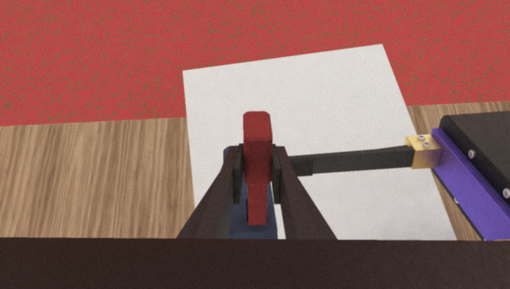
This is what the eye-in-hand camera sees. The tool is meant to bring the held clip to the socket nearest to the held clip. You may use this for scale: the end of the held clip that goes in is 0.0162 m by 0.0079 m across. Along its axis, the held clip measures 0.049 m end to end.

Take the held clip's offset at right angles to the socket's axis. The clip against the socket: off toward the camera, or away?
toward the camera
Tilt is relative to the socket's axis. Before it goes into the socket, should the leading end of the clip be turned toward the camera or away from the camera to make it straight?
toward
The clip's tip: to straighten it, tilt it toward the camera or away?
Toward, by 3°.
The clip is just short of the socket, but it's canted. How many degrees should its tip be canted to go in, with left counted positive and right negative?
-3°
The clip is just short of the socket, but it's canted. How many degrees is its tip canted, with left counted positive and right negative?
+3°
